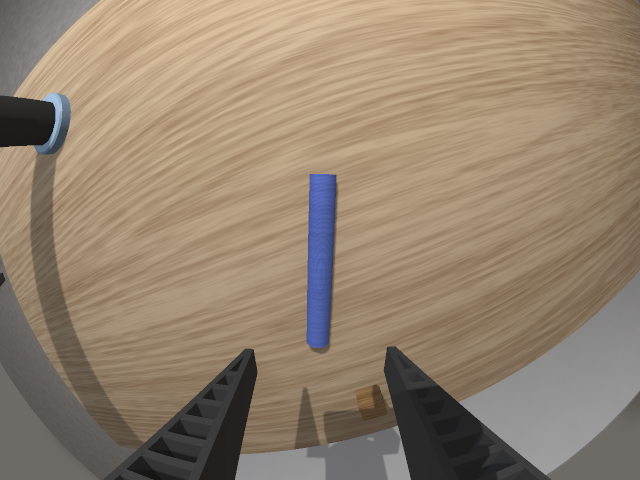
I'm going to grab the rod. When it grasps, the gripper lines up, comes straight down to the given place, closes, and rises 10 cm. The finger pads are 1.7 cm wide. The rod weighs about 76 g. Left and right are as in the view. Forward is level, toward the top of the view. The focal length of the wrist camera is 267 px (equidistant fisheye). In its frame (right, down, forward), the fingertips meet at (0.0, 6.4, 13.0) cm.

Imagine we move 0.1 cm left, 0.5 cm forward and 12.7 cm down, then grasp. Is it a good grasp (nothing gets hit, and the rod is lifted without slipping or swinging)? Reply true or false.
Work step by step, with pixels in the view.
Open fingertips: (281, 271) and (354, 269)
Their height above the table: 2.1 cm
Way in: clear.
The fingers overlap it by 0.4 cm from their tips.
They meet a corner or a slope.
That's too steep for friction to hold.
Answer: false

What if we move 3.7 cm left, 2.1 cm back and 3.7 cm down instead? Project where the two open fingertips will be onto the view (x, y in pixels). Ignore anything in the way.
(218, 347) and (315, 350)

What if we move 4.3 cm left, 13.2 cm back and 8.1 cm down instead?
(246, 403) and (311, 406)

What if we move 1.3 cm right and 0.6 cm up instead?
(278, 369) and (411, 364)

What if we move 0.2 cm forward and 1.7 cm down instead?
(260, 340) and (379, 338)
